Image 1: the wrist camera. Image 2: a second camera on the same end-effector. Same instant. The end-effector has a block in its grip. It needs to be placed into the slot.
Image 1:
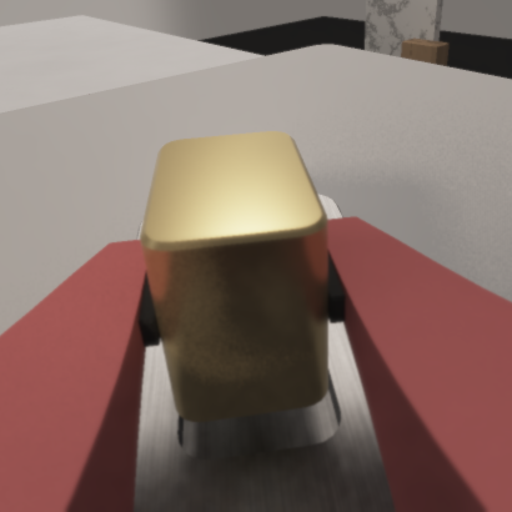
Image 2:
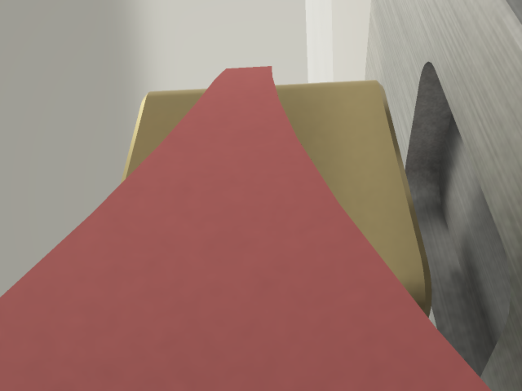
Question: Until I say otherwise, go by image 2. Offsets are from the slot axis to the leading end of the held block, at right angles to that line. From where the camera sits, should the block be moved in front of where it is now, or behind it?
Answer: in front
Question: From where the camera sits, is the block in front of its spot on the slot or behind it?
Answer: behind
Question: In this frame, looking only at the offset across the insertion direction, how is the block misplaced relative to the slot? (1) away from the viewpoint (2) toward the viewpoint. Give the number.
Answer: 1
